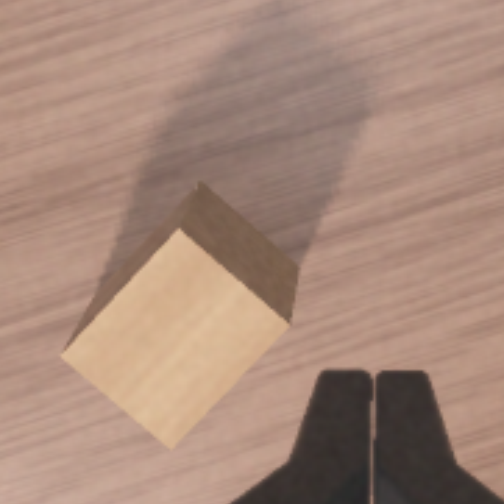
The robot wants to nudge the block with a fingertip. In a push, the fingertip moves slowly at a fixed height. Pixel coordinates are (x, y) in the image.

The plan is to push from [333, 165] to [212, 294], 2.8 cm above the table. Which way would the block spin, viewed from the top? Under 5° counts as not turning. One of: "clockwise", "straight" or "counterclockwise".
straight
